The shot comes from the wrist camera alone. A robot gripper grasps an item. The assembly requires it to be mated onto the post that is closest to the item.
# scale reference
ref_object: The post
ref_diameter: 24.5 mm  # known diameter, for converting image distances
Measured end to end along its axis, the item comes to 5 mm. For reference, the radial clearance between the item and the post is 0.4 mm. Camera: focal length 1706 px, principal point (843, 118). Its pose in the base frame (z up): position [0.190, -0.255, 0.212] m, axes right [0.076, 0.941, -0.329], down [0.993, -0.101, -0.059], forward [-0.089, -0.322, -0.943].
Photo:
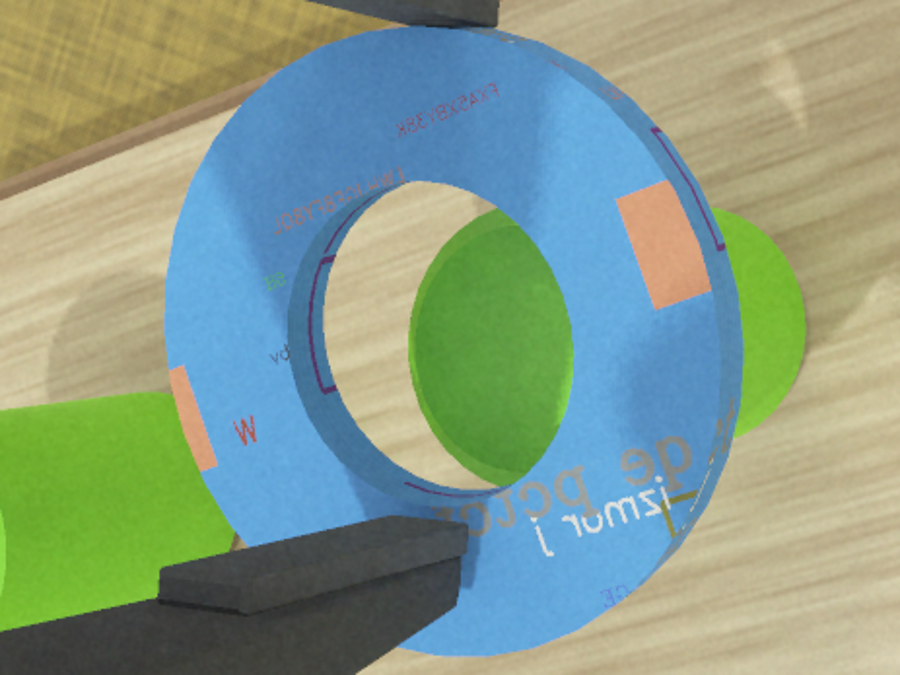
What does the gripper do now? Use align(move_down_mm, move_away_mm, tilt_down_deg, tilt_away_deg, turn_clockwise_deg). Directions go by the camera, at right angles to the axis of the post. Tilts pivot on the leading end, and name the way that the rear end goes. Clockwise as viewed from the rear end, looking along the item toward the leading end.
align(1.8, -1.0, -8, 0, 0)
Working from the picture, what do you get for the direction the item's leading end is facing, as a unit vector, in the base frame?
[-0.13, 0.00, -0.99]
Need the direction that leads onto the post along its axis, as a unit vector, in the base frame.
[0.00, 0.00, -1.00]
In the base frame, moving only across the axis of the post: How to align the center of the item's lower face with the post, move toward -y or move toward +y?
+y
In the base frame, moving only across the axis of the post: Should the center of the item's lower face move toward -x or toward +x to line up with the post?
+x
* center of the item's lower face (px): (459, 333)
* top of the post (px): (520, 348)
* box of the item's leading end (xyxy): [203, 25, 744, 632]
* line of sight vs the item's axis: 33.0 degrees
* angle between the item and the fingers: 9.1 degrees
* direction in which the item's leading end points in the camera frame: [0.32, -0.07, 0.95]
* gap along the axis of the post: 7.6 mm
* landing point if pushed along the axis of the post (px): (508, 327)
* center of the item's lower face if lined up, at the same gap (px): (472, 354)
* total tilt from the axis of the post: 7.6 degrees
